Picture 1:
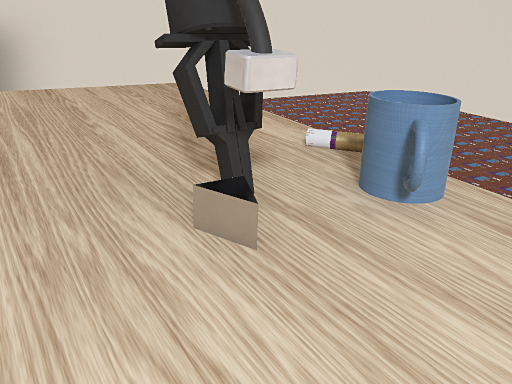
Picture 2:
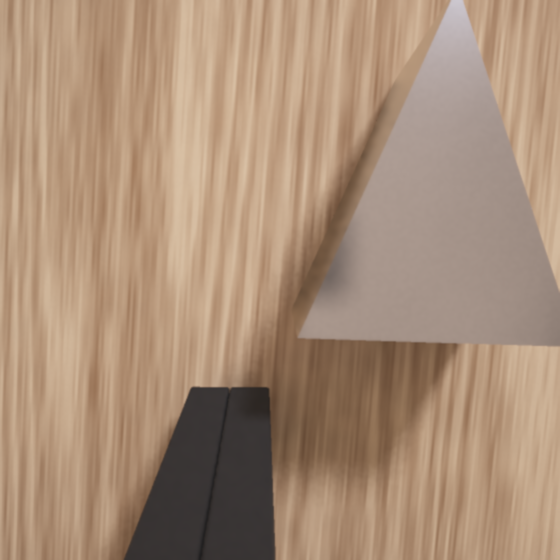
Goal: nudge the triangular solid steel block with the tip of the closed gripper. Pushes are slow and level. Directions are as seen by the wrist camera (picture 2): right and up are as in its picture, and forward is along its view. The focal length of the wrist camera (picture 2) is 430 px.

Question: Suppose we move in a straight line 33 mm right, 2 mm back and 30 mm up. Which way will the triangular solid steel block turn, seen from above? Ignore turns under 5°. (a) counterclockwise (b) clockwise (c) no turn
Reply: c

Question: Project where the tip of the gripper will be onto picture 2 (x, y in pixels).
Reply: (387, 287)

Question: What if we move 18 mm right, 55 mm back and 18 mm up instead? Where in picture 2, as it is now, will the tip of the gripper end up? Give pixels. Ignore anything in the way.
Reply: (371, 434)
